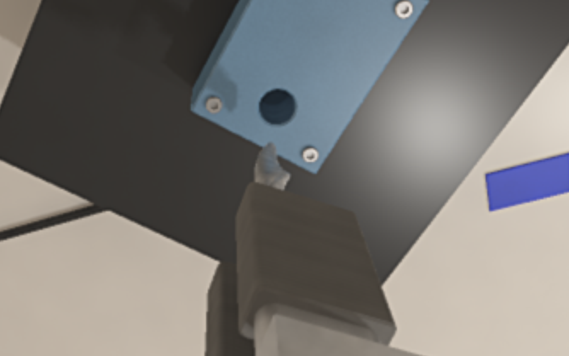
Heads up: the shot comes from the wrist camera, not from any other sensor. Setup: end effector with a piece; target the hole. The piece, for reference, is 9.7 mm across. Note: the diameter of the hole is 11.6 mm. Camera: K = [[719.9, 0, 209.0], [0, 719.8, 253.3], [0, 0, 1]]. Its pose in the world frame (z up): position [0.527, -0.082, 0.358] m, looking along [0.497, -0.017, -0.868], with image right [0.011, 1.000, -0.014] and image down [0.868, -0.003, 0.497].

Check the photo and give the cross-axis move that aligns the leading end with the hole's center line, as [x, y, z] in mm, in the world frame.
[-6.5, 3.8, 0.0]

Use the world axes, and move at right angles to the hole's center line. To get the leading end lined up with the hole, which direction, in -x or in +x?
-x

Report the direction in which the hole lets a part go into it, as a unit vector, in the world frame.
[0.00, 0.00, -1.00]

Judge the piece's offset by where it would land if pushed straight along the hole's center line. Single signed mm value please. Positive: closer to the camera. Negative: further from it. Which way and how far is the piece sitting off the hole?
-5.6

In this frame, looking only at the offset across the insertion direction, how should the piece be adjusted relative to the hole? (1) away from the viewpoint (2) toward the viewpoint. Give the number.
2

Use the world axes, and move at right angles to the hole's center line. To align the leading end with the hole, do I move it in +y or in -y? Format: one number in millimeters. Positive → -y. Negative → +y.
-3.8
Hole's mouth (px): [277, 107]
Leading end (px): [269, 157]
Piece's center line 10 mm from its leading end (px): [271, 172]
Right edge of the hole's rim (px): [295, 103]
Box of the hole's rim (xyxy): [258, 89, 295, 125]
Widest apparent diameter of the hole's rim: 37 px
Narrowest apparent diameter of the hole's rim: 35 px
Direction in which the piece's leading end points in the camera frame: [0.01, -0.51, 0.86]
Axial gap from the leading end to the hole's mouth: 25.0 mm
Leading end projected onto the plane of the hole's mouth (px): [264, 127]
